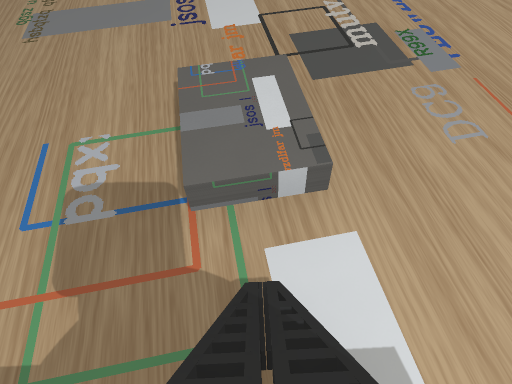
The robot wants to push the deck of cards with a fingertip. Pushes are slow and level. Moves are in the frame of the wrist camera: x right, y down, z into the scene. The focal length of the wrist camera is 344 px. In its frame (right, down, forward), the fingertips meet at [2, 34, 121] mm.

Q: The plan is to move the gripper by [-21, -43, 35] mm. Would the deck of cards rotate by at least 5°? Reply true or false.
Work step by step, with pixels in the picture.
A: The push goes from [262, 289] to [214, 173].
In the picture, it goes mostly up.
The center of mass is at [244, 122].
The push's line passes left of the center of mass.
Pushing up, left of the center of mass, turns it clockwise.
Answer: true
